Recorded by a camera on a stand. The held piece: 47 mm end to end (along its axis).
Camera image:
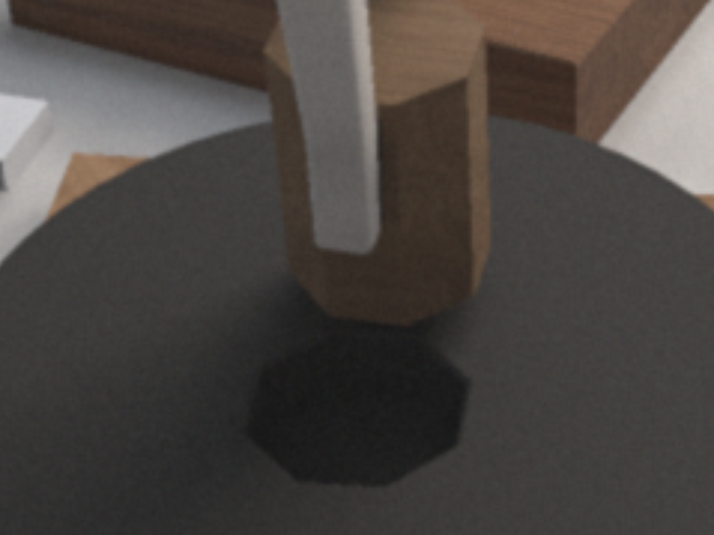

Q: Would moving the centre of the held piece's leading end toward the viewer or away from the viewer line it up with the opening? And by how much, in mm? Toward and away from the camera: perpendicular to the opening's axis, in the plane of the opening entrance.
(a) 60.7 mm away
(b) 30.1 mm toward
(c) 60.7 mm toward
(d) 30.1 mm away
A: b

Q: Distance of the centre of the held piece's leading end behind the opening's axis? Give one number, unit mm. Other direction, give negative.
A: 30.1

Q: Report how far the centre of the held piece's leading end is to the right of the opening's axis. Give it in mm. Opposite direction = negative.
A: 7.8
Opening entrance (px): [357, 404]
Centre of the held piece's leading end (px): [390, 258]
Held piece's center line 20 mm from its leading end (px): [384, 171]
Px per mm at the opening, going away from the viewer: 4.1
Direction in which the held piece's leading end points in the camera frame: [-0.04, 0.71, 0.71]
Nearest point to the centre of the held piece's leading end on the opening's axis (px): [354, 377]
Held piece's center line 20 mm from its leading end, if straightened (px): [384, 171]
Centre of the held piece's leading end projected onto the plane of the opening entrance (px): [392, 285]
